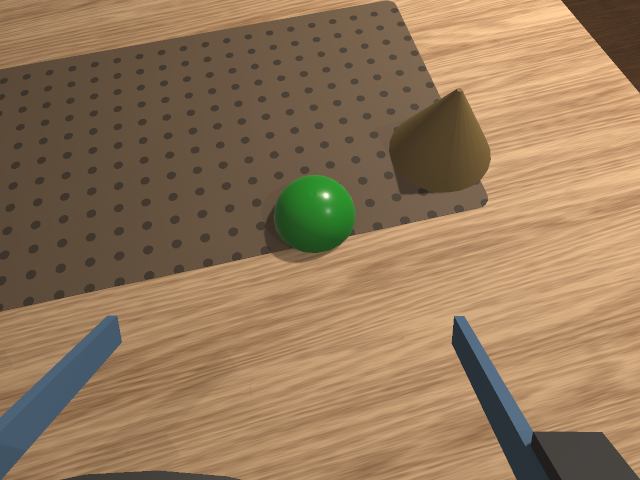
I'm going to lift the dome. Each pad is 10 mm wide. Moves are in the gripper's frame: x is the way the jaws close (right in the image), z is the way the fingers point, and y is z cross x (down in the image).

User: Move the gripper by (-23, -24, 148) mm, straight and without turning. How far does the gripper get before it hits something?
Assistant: All the way

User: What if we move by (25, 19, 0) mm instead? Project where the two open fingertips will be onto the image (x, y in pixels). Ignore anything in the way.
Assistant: (200, 377) and (521, 379)
